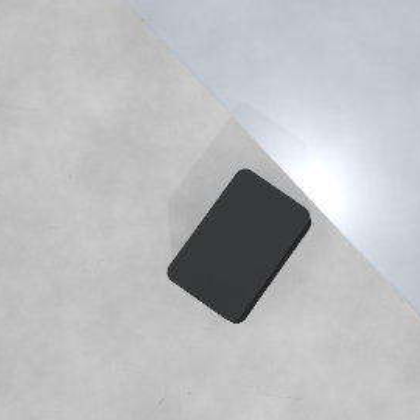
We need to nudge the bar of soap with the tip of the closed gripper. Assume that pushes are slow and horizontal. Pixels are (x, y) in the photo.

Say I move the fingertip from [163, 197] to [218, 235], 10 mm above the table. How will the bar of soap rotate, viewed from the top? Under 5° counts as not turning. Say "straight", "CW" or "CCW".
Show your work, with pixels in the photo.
In the photo, it goes mostly right.
The center of mass is at [240, 246].
The push's line passes through the center of mass.
Pushing right, through the center of mass, slides it with almost no turn.
Answer: straight
